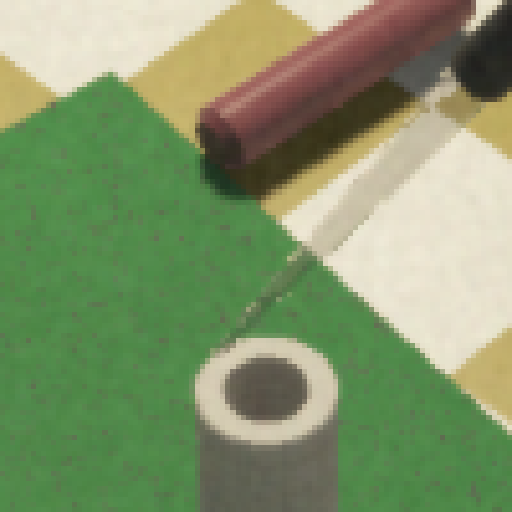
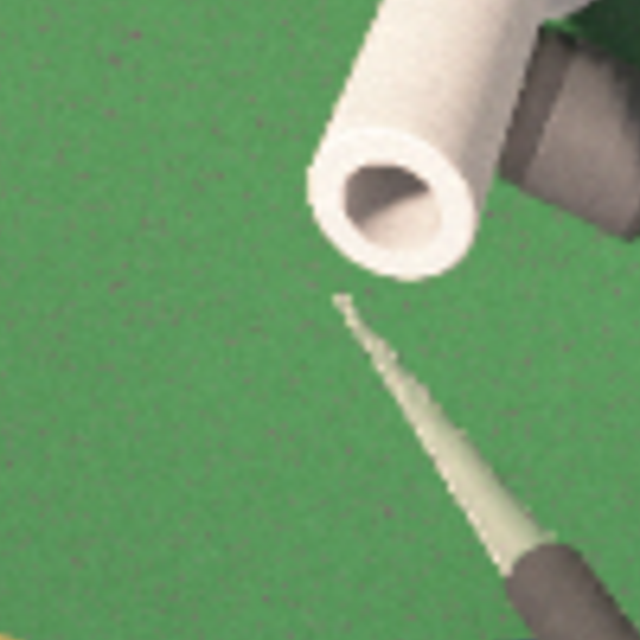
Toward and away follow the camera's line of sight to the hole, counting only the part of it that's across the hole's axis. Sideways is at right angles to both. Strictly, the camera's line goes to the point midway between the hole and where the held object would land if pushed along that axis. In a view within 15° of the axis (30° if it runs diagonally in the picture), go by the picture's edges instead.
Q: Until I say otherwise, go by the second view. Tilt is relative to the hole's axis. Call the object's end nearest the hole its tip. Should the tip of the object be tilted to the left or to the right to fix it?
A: The tip should be tilted to the right.

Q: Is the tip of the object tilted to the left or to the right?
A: The tip is tilted to the left.

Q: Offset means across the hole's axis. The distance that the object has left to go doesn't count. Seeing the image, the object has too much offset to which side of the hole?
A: The left

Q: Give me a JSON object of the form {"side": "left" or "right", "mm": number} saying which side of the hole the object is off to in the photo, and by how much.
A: {"side": "left", "mm": 1.5}

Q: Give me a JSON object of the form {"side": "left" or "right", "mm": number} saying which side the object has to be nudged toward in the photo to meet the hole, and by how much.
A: {"side": "right", "mm": 1.5}

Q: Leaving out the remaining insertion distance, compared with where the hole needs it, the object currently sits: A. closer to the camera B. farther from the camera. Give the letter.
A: B

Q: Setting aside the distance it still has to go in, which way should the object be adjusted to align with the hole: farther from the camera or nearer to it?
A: Nearer

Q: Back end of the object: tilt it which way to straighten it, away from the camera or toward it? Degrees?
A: Away from the camera, 21°

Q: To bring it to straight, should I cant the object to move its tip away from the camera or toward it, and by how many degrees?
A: Tip toward the camera, 21°
